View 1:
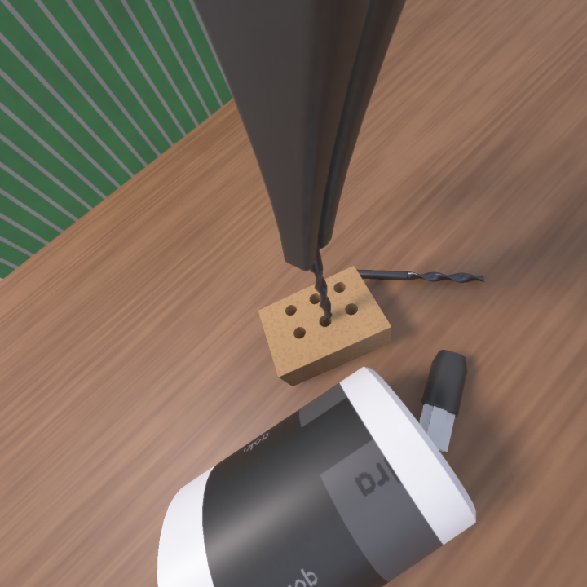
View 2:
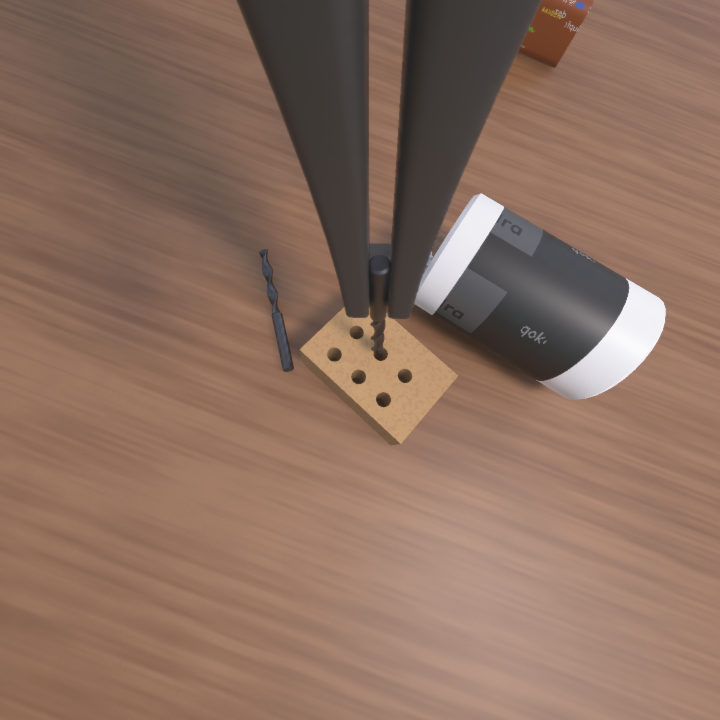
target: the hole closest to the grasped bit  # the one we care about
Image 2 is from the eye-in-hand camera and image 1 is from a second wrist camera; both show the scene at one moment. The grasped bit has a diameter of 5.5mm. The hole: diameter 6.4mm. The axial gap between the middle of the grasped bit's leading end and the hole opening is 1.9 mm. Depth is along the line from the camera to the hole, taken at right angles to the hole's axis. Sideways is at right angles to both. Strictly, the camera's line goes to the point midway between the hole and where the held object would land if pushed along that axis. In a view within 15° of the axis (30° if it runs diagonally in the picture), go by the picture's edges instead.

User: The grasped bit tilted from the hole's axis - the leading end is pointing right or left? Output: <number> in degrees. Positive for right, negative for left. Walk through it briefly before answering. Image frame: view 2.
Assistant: Leading end at (377, 350)
50 mm back along its center line: (378, 295)
If it were straight, that would be at (402, 298)
The difference has a component of 22.2 px left
At about 3.46 px/mm, that's 22.2 / 3.46 = 6.4 mm
Its tail end leans asin(6.4 / 50) = 7° that way, so its leading end points right
Answer: 7
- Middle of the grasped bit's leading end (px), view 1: (327, 317)
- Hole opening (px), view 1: (325, 321)
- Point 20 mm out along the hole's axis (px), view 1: (316, 303)
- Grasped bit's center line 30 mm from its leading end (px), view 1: (318, 279)
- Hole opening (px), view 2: (380, 353)
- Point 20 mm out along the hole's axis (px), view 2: (388, 338)
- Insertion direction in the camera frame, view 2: [-0.10, 0.27, 0.96]
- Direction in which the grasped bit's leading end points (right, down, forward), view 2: [0.04, 0.28, 0.96]
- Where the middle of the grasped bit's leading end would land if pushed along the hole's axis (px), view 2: (376, 351)
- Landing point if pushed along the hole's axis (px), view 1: (328, 318)
